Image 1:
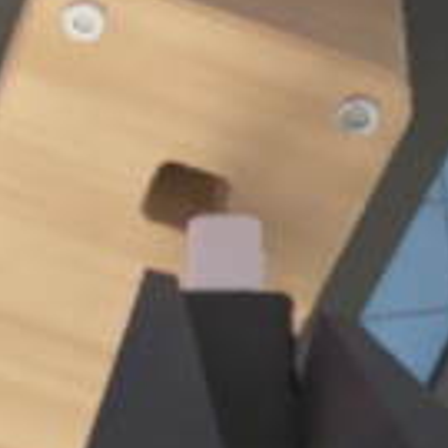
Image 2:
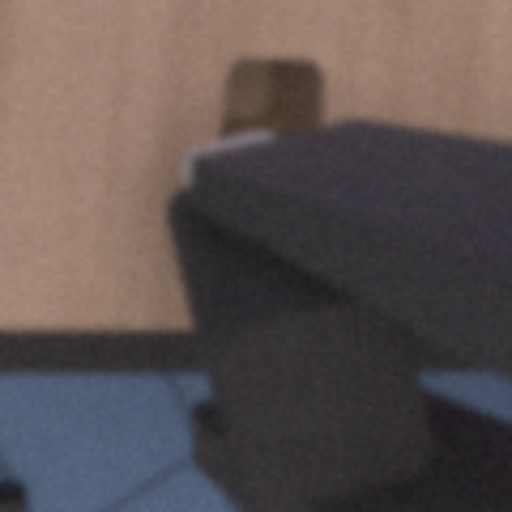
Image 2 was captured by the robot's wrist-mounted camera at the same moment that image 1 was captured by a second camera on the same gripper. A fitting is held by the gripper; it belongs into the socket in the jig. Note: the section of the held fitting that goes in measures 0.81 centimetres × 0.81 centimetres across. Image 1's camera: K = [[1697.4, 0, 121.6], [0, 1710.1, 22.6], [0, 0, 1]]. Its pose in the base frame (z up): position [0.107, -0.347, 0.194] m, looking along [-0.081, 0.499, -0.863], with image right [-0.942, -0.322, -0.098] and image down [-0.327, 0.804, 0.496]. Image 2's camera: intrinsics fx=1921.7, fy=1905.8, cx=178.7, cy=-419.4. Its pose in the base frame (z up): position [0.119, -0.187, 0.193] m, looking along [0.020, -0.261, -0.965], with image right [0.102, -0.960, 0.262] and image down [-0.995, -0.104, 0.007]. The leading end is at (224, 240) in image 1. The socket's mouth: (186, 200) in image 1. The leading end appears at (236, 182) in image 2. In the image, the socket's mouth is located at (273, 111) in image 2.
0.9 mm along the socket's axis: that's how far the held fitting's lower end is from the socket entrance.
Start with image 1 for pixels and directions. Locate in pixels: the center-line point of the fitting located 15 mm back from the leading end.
(226, 345)
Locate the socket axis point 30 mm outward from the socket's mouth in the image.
(165, 386)
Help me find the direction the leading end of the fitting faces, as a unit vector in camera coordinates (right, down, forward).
[0.03, -0.62, 0.79]
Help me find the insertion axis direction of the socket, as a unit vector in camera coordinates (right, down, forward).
[0.10, -0.50, 0.86]
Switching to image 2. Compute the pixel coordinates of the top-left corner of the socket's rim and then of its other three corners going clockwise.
(229, 58), (327, 62), (317, 164), (218, 162)
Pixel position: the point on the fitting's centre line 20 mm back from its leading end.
(282, 296)
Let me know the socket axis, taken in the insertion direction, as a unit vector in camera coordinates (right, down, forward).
[-0.26, -0.01, 0.97]
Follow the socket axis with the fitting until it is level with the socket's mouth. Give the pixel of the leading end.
(233, 179)
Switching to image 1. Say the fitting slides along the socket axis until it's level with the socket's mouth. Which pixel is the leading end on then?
(224, 236)
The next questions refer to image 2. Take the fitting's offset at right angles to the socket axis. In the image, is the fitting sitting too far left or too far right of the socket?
Left
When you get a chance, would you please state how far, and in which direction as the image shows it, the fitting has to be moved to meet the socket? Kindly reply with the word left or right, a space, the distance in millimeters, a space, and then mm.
right 3.5 mm
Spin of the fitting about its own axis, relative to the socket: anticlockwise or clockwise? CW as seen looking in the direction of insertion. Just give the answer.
anticlockwise
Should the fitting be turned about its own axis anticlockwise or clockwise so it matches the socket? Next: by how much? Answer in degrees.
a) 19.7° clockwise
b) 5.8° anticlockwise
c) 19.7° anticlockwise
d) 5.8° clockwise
a
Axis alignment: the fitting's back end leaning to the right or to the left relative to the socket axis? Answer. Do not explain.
left
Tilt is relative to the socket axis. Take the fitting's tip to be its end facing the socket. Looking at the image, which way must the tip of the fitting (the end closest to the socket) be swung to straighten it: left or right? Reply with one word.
left
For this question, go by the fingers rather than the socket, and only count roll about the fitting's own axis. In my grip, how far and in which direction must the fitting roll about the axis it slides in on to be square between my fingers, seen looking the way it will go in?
12.9° clockwise
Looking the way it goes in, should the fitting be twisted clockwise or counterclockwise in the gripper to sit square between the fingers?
It should be twisted clockwise in the gripper.
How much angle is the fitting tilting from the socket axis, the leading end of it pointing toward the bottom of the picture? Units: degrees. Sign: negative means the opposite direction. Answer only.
-5.3
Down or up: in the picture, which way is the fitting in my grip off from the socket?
down
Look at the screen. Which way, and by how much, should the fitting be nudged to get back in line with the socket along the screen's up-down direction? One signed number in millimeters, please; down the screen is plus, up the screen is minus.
-5.3 mm
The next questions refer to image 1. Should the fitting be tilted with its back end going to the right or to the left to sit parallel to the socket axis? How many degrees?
4.0° left
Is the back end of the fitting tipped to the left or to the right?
right
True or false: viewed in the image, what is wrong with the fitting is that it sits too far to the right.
True
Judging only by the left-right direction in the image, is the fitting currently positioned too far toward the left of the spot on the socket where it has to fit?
No
